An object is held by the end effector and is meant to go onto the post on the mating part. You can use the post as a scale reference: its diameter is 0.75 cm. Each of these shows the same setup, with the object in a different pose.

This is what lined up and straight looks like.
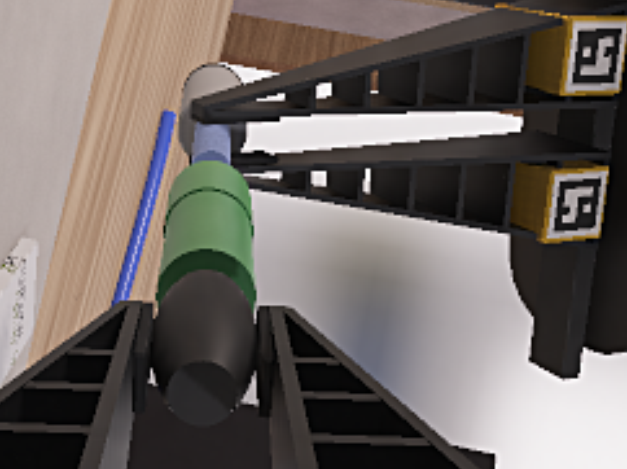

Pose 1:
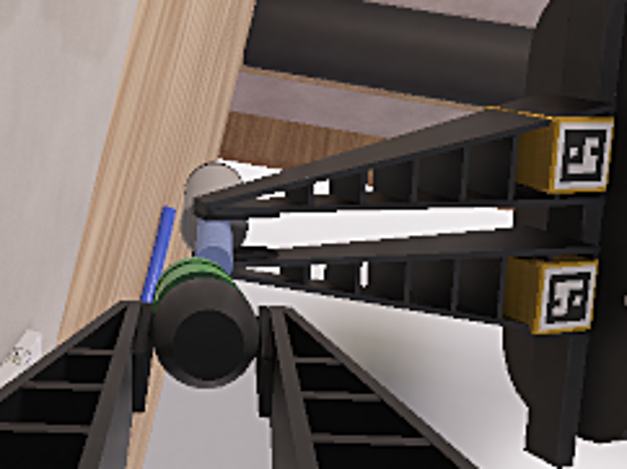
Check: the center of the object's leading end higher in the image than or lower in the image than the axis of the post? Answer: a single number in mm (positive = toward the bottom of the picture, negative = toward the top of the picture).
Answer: -1
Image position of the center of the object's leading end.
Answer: (194, 297)
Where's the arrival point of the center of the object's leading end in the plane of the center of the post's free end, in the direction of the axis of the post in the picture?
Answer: (197, 262)
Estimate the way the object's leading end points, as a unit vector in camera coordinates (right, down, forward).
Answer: [-0.05, -0.09, 1.00]

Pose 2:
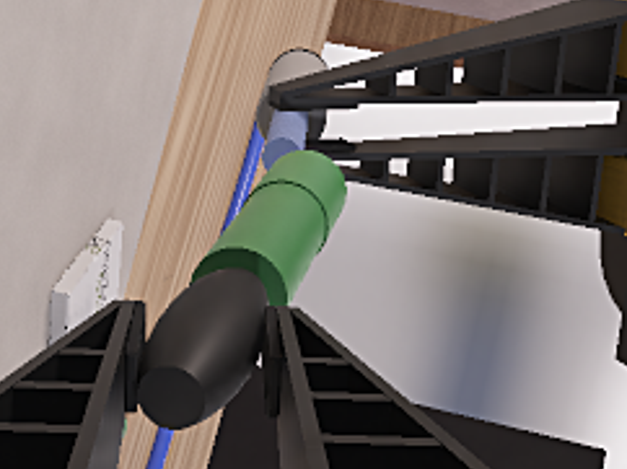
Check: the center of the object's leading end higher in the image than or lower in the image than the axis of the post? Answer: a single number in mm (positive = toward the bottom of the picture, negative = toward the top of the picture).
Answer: 0
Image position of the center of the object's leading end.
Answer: (305, 190)
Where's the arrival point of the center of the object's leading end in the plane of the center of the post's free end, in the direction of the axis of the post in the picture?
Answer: (309, 158)
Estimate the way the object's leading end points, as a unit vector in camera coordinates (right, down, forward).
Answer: [0.22, -0.36, 0.90]

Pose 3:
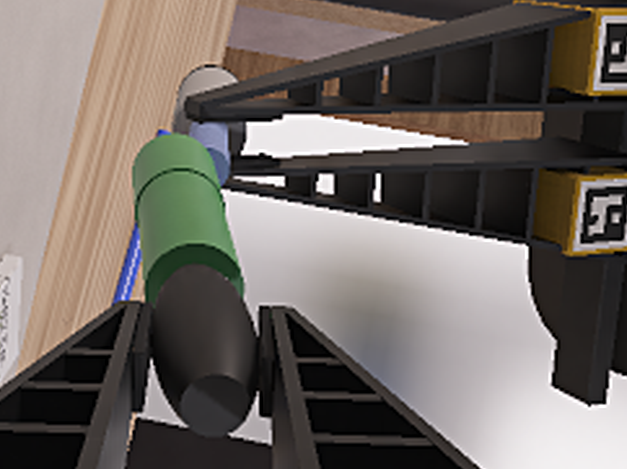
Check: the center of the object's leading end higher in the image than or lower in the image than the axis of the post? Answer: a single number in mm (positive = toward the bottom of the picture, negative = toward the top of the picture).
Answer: 1
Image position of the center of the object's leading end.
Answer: (173, 173)
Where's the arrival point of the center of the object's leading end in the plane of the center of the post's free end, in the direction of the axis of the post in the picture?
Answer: (173, 172)
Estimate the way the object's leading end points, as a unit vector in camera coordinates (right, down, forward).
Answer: [-0.09, -0.41, 0.91]

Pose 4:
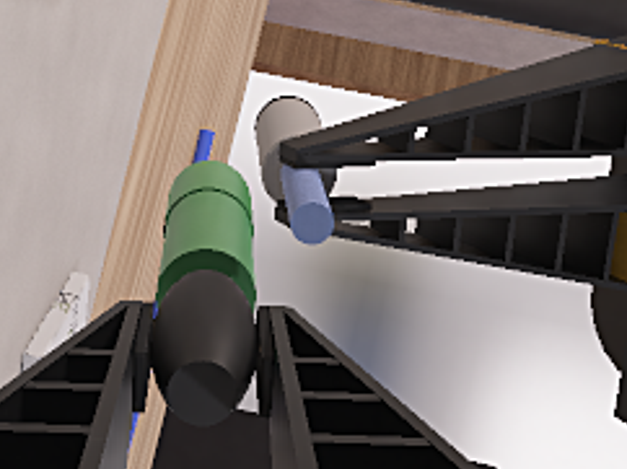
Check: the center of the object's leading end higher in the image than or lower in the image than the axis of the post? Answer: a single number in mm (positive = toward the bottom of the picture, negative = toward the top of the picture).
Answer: -4
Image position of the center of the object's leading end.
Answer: (209, 200)
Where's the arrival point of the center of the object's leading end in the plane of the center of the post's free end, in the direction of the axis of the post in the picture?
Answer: (209, 199)
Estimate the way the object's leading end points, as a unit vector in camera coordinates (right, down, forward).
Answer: [-0.01, -0.34, 0.94]

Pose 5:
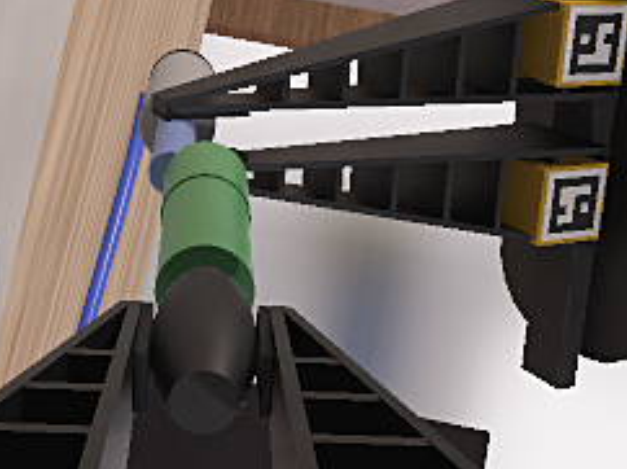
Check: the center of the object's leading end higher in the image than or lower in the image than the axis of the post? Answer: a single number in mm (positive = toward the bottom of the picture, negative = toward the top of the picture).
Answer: 1
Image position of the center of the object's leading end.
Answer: (205, 181)
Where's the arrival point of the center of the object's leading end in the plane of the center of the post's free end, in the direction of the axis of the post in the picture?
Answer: (205, 179)
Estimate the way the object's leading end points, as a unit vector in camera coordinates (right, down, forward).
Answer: [-0.01, -0.39, 0.92]

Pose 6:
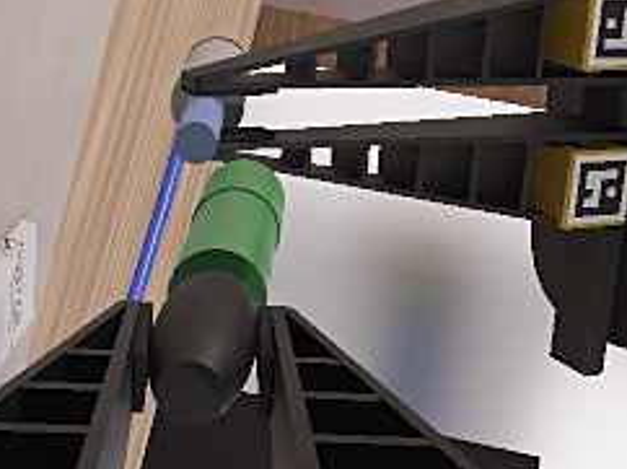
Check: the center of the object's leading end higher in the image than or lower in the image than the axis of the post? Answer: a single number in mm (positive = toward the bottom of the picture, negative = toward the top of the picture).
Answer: 8
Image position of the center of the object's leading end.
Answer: (243, 199)
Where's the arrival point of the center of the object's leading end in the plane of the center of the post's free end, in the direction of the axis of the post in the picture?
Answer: (245, 187)
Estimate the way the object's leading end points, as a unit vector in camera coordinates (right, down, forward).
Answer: [0.08, -0.34, 0.94]

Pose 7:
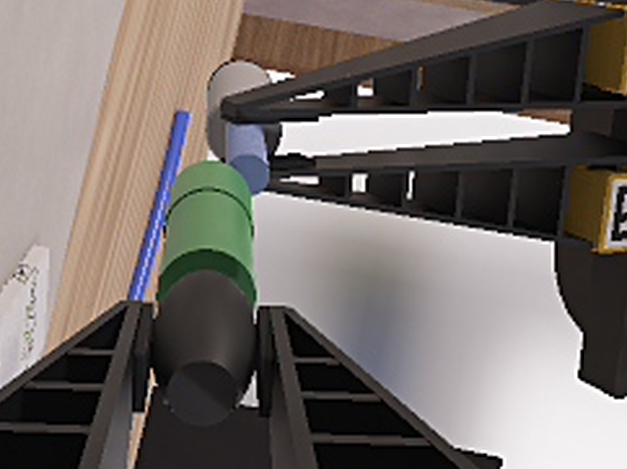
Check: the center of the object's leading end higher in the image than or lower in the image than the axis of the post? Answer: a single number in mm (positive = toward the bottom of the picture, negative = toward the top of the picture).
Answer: 4
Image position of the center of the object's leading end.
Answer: (209, 200)
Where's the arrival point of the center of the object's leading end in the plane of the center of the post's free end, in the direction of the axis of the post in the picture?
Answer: (209, 198)
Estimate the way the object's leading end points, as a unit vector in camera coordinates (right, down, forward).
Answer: [-0.01, -0.34, 0.94]
